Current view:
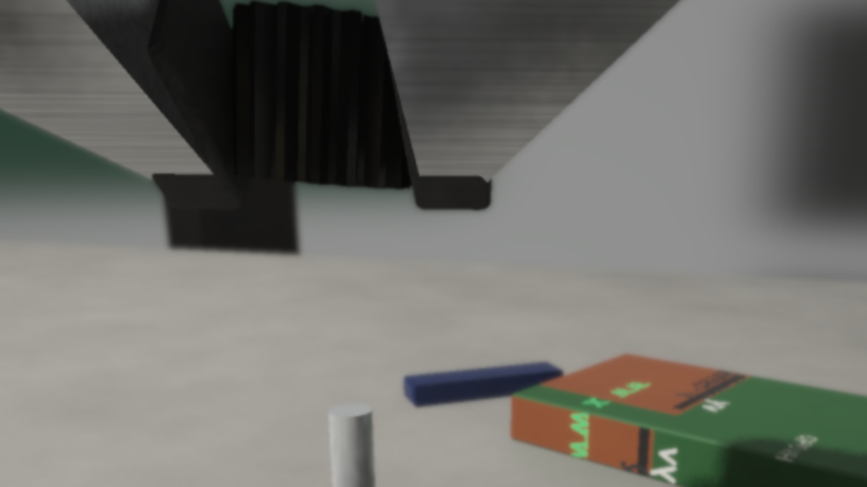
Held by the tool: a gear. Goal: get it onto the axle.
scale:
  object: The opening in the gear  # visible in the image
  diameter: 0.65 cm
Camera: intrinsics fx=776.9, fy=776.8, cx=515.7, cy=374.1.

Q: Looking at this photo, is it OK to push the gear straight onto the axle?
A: Not yet. Tilt the gear's top 5 degrees left, pivoting on its leading end. Move the gear 0.17 cm right and 0.91 cm away from the camera. Then push it straight on.
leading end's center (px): x=324, y=181
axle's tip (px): x=350, y=410
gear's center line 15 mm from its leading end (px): x=328, y=49
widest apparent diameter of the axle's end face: 44 px
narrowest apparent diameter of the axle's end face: 13 px
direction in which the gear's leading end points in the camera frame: [-0.09, 0.96, 0.26]
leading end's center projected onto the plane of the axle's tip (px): x=338, y=431
